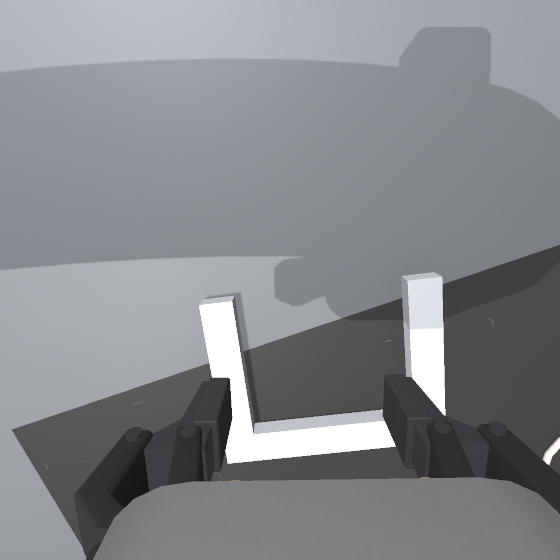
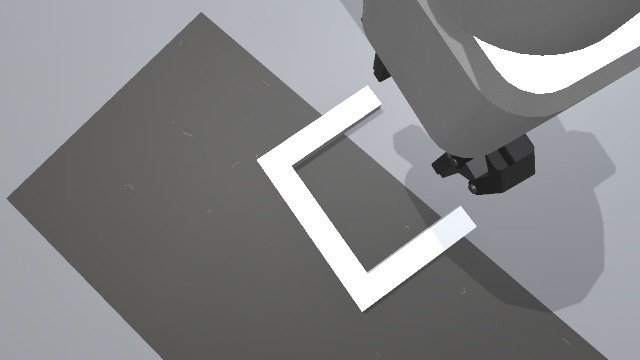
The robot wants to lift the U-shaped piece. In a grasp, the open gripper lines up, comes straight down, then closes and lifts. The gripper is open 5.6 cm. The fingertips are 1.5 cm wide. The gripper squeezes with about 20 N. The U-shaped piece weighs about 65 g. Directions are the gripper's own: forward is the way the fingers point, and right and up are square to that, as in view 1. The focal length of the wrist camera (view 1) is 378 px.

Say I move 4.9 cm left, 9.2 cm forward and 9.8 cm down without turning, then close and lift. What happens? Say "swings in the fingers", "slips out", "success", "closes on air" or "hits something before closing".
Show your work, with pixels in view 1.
Open fingertips: (183, 457) and (267, 455)
Their height above the table: 0.2 cm
Way in: a finger hits the U-shaped piece at (277, 455).
Answer: hits something before closing
